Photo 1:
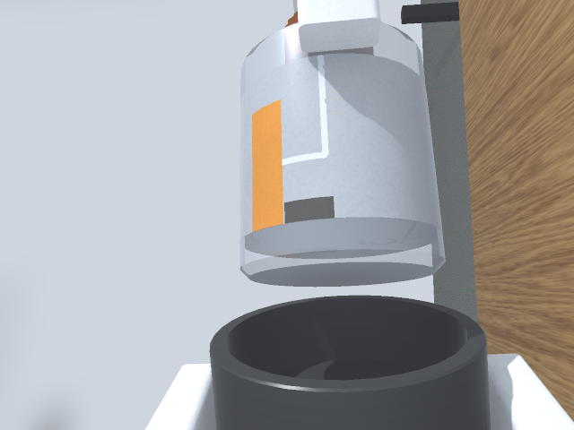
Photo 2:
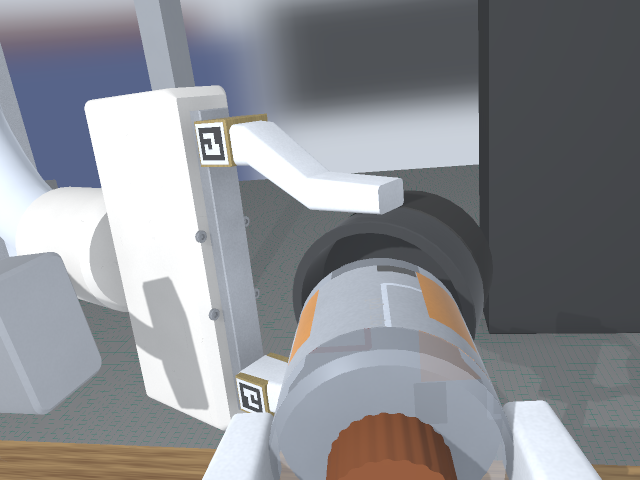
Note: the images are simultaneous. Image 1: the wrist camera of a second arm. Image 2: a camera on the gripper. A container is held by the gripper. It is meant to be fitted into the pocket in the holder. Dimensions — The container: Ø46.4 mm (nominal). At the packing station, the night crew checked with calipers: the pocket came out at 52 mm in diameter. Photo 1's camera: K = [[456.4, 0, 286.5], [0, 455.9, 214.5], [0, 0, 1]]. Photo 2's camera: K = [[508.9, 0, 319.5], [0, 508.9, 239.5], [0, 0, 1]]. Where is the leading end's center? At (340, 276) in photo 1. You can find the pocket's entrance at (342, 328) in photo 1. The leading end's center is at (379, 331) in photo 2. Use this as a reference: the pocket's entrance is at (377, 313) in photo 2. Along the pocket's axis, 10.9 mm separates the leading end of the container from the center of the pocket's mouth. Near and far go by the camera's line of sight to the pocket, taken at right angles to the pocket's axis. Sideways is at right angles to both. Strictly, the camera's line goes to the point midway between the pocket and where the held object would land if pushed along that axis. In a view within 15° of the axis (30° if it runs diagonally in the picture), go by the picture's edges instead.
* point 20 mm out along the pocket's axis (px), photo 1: (336, 240)
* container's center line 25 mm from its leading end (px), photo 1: (335, 174)
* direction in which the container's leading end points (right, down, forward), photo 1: [0.02, 0.97, -0.26]
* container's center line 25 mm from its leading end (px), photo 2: (383, 380)
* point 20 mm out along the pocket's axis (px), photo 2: (354, 343)
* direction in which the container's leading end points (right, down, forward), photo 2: [0.08, -0.29, 0.95]
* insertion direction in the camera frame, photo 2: [0.40, -0.29, 0.87]
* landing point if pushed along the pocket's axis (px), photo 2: (390, 316)
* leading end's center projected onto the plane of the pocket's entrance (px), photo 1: (343, 323)
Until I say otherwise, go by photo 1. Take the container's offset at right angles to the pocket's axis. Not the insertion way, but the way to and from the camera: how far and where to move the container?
4.2 mm closer to the camera
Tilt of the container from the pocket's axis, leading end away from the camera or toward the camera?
toward
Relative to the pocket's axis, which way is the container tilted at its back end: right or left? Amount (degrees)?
right, 1 degree
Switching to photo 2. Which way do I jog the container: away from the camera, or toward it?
away
